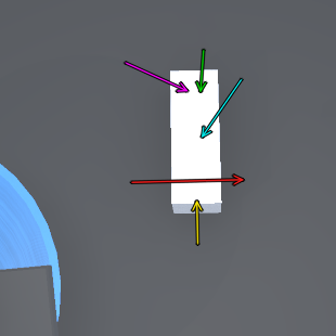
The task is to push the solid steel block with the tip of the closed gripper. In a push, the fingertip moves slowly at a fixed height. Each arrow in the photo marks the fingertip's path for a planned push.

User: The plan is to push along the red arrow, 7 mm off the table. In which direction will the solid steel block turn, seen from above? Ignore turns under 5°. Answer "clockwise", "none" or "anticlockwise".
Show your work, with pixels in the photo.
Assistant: The push goes from (131, 182) to (242, 179).
In the photo, it goes mostly right.
The center of mass is at (195, 142).
The push's line passes below the center of mass.
Pushing right, below the center of mass, turns it counterclockwise.
Answer: anticlockwise
